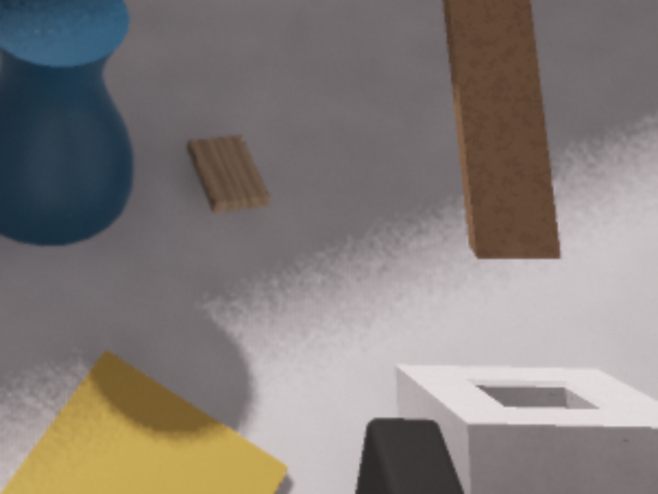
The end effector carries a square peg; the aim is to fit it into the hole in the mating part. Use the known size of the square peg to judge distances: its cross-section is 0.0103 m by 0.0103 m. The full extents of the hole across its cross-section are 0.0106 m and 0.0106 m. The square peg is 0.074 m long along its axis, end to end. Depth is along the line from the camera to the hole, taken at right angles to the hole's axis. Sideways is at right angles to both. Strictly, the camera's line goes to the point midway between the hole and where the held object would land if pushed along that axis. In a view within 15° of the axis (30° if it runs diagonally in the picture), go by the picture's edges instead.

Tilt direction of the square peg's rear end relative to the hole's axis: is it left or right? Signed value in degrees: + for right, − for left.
-3
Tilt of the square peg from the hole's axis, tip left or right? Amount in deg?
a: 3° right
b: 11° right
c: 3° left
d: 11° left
a
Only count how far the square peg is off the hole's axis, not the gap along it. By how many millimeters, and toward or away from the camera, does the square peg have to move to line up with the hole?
28.9 mm toward the camera.
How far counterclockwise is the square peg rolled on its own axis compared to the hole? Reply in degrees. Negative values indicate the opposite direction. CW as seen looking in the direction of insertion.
-14
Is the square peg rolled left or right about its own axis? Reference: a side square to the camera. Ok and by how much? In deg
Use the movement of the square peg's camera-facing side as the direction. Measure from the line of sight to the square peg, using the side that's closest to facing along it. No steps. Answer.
Right, 6°
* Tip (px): (513, 252)
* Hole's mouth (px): (537, 393)
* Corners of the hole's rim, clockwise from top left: (471, 380), (564, 382), (608, 408), (508, 405)
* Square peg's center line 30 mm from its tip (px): (488, 30)
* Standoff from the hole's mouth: 11.3 mm
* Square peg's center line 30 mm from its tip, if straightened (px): (500, 29)
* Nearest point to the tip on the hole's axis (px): (531, 288)
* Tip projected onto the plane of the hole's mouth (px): (518, 339)
